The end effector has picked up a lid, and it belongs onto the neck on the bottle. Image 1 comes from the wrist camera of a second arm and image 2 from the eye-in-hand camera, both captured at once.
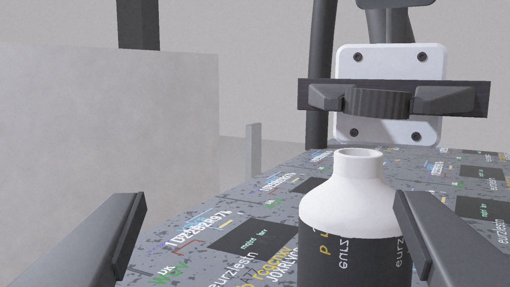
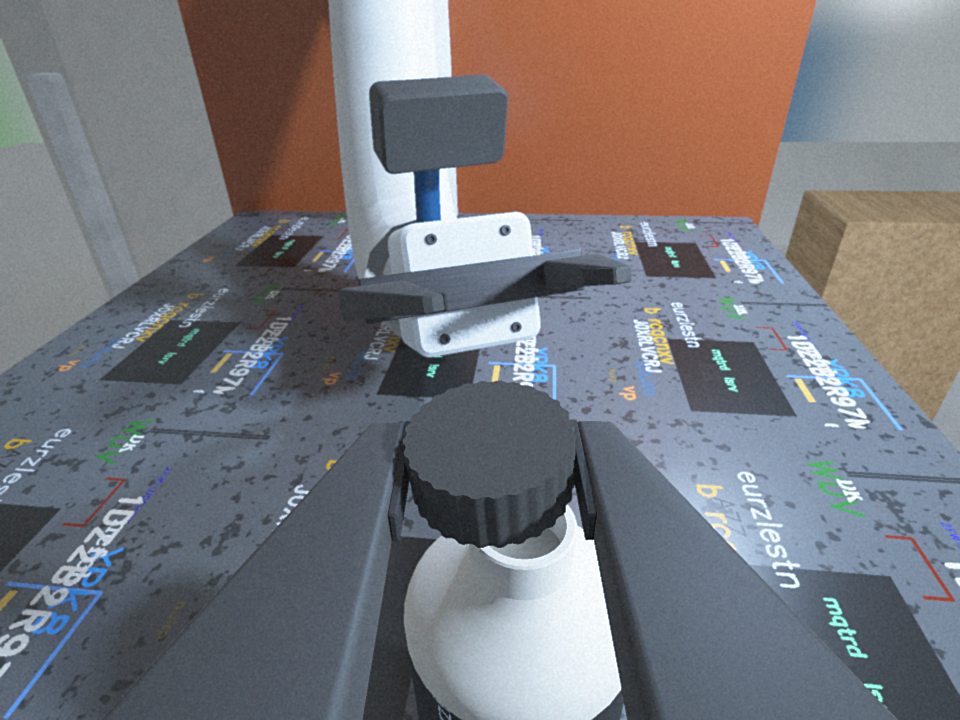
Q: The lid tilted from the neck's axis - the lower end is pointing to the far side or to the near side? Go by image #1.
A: Near side
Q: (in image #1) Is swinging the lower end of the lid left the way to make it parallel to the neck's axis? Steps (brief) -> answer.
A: Lower end at [375, 115]
10 mm back along its center line: [377, 92]
If it were straight, that would be at [376, 92]
The difference has a component of 1.4 px right
At about 2.4 px/mm, that's 1.4 / 2.4 = 0.6 mm
Its top leans asin(0.6 / 10) = 3° that way, so its lower end points left
Answer: No
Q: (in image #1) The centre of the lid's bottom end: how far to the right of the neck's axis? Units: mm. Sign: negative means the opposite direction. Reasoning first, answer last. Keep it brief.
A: Lower end at [375, 115], neck at [358, 152]
Gap along the axis ≈ 16.0 mm
Pushed straight on, it lands at [373, 151]
Its miss has a component of 14.4 px right
Scale that way ≈ 2.34 px/mm
Offset = 14.4 / 2.34 = 6.2 mm
Answer: 6.2
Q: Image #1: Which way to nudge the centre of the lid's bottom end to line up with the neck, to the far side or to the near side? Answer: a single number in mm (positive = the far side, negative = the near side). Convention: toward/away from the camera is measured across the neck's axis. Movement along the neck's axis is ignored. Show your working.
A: Image #1: lower end at [375, 115], neck at [358, 152]
Image #2: lower end at [492, 480], neck at [522, 522]
Let g be the gap along the axis, d the offset away from image #1's camera, and s the offset to the right in image #1
s ≈ 6.2 mm
In image #1 it looks 16.5 mm out along the axis: 0.98 g + 0.19 d = 16.5
In image #2 it looks 6.7 mm out along the axis: 0.66 g - 0.74 d - 0.14 s = 6.7
Solving: g = 16.0 mm, d = 4.1 mm
Answer: -4.1
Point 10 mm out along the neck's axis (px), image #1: [359, 129]
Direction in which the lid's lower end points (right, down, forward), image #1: [-0.07, 0.98, 0.16]
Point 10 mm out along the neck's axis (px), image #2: [523, 485]
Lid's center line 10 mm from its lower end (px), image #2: [488, 437]
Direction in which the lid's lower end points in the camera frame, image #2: [0.08, 0.82, 0.57]
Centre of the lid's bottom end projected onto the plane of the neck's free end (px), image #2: [493, 541]
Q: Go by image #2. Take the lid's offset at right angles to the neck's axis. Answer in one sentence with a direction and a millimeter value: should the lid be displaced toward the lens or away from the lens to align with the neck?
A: It should be displaced 4.9 mm away from the lens.
